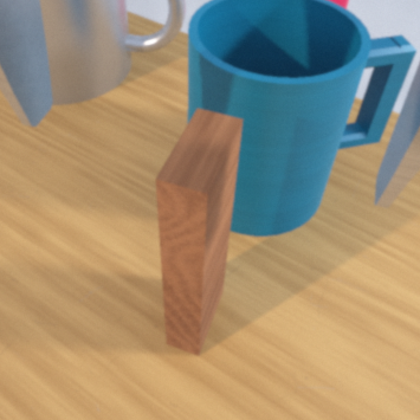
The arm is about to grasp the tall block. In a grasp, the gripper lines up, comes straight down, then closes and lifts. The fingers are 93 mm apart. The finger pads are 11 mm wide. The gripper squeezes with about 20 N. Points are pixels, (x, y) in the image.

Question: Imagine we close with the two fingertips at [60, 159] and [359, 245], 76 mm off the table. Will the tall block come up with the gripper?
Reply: Yes
